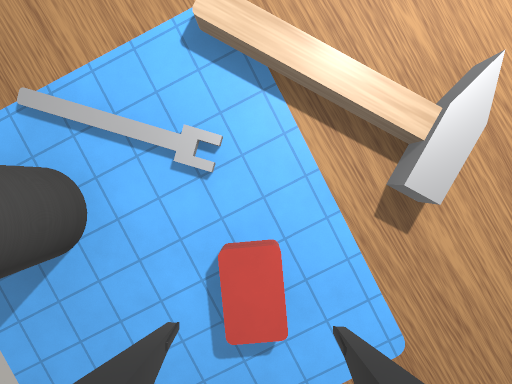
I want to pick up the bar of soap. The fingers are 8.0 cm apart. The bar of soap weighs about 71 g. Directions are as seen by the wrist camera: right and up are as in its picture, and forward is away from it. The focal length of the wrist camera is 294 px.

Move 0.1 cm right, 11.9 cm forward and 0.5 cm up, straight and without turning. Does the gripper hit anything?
Yes.

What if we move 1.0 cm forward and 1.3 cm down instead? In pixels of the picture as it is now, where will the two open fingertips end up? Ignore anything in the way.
[183, 340] and [328, 344]
